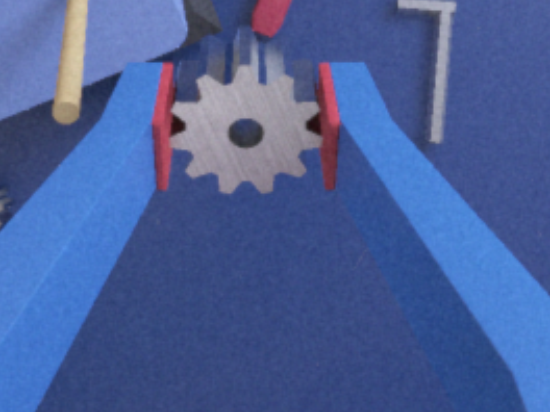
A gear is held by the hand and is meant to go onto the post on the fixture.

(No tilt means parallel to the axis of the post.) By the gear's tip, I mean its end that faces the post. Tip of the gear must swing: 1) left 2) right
1
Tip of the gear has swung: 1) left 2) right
2
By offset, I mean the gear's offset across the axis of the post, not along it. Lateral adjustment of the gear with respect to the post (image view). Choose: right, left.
Left
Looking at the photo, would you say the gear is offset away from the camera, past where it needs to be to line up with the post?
No
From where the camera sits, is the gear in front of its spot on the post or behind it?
in front
